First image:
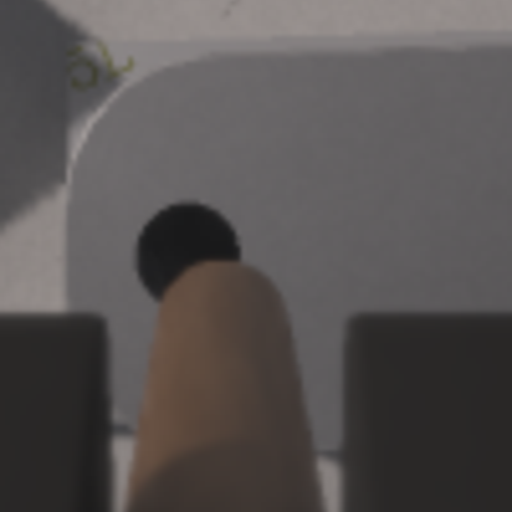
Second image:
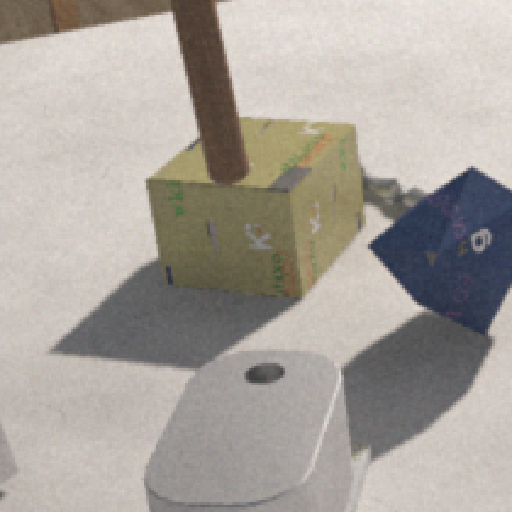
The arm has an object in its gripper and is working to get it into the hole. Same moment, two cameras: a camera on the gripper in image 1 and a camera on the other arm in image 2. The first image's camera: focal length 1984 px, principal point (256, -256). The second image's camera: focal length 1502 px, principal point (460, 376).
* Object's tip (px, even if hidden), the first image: (222, 325)
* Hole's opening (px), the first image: (187, 256)
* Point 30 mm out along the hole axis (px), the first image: (174, 299)
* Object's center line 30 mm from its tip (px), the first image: (224, 451)
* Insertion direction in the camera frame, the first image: [-0.01, 0.16, 0.99]
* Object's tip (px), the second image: (230, 178)
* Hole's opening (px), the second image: (264, 373)
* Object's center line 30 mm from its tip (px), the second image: (197, 23)
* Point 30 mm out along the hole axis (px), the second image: (244, 241)
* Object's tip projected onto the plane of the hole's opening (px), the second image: (261, 382)
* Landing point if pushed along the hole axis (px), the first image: (228, 254)
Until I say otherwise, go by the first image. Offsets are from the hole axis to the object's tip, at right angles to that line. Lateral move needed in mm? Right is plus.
-3 mm
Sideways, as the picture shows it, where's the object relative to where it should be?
Too far right
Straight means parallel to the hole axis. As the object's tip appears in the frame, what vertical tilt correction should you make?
Tip tilted down
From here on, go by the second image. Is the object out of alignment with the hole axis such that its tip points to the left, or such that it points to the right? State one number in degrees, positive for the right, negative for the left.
3
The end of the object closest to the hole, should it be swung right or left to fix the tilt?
It should be swung left.
